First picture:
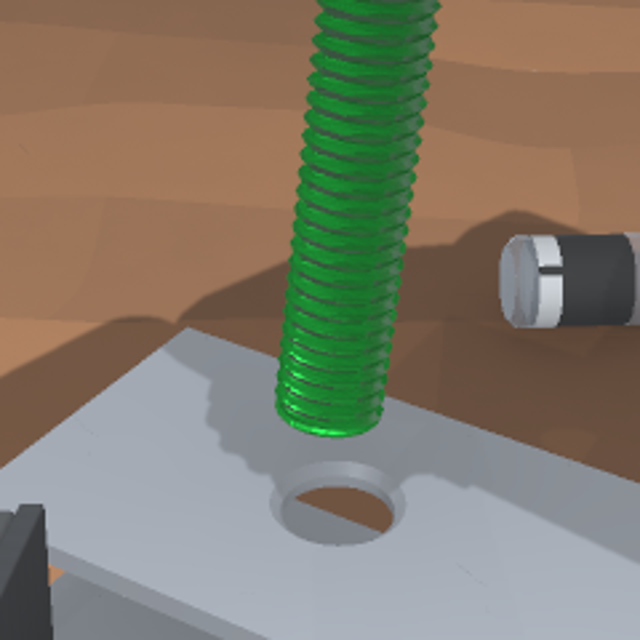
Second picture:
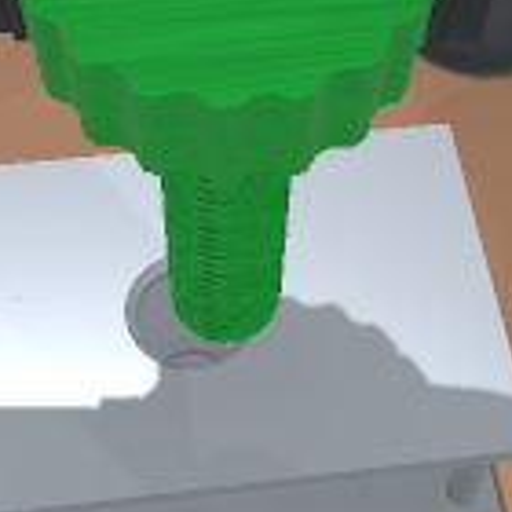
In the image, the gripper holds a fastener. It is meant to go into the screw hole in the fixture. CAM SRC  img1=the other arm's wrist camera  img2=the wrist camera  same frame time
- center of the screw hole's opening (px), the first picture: (338, 501)
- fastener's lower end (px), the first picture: (327, 412)
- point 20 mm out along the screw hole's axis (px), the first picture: (341, 388)
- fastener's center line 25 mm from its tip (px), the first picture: (347, 254)
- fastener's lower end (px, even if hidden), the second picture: (225, 292)
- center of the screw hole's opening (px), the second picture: (191, 309)
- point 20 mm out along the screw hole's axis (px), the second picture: (190, 239)
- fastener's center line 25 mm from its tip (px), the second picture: (226, 217)
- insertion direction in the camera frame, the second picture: [-0.03, 0.62, 0.79]
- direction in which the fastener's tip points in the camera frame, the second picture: [-0.02, 0.51, 0.86]
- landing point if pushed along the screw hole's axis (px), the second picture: (224, 331)
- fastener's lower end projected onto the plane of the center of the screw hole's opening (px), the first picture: (326, 476)

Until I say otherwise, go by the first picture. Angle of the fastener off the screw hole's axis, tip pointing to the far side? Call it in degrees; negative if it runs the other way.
-6

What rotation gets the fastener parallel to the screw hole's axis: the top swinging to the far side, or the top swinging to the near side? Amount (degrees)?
near side, 6 degrees

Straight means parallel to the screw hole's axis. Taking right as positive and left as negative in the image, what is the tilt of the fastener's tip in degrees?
-5°

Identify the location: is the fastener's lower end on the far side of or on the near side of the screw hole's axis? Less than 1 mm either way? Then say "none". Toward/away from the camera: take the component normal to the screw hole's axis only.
far side

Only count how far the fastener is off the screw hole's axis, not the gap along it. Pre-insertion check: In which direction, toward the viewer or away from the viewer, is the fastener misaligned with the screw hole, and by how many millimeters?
Away from the viewer, 5.9 mm
